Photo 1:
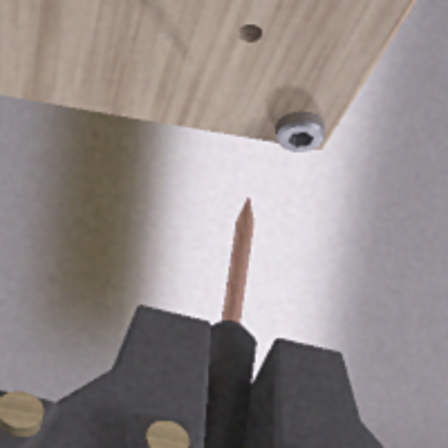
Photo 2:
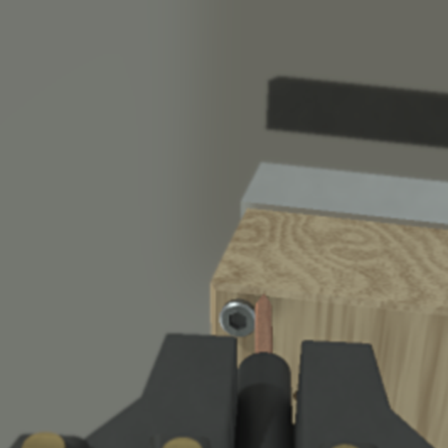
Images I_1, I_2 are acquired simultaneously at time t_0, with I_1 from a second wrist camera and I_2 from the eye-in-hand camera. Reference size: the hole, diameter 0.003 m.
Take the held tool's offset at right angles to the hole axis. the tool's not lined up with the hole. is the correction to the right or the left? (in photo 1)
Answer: to the right
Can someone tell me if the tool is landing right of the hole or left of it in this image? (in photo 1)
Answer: It's landing left of it.
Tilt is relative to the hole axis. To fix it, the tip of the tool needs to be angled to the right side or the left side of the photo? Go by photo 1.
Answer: It needs to be angled to the left side.
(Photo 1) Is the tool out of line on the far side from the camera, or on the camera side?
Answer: On the far side from the camera, 24.4 mm.
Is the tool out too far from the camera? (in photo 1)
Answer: Yes
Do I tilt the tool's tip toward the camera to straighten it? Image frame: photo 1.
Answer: Yes.
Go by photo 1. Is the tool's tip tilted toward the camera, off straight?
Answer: No.
